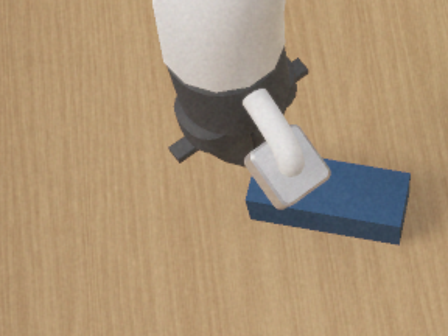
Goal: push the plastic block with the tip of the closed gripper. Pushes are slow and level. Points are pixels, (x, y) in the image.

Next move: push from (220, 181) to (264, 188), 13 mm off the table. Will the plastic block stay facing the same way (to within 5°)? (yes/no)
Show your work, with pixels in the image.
In the image, it goes mostly right.
The center of mass is at (329, 196).
The push's line passes through the center of mass.
Pushing right, through the center of mass, slides it with almost no turn.
Answer: yes
